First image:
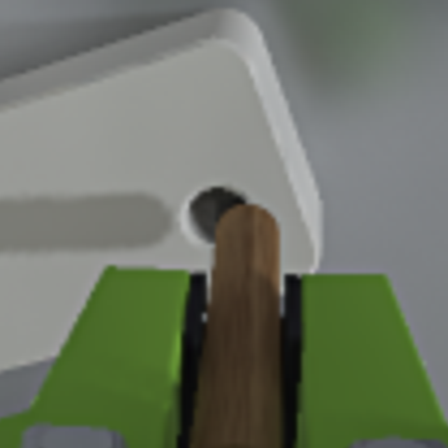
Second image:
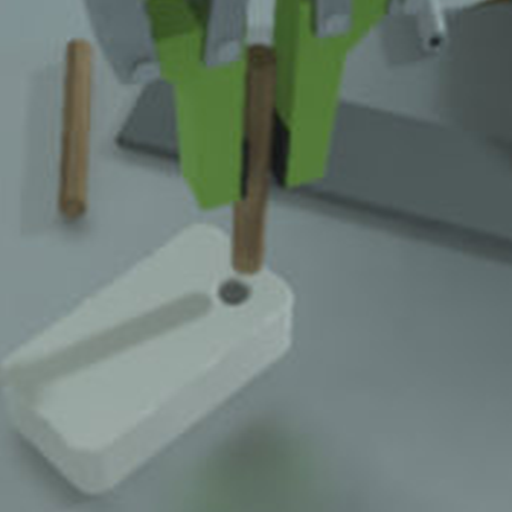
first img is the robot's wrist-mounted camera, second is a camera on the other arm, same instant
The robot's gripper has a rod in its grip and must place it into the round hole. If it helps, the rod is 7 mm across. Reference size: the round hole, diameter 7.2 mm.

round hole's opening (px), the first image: (217, 218)
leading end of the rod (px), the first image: (247, 233)
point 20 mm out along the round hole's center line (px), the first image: (203, 287)
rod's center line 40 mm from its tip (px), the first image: (239, 393)
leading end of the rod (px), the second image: (247, 263)
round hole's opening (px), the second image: (232, 290)
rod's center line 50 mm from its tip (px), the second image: (257, 80)
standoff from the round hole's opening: 7 mm
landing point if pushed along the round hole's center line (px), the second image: (246, 282)
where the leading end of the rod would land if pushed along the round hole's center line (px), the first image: (250, 213)

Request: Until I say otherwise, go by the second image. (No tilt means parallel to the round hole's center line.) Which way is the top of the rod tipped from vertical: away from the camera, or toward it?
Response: away

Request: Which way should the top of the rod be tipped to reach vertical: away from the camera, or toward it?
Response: toward

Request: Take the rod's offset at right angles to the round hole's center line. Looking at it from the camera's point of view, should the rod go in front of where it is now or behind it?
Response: front

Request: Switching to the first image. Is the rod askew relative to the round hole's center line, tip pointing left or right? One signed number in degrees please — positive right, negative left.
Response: -2
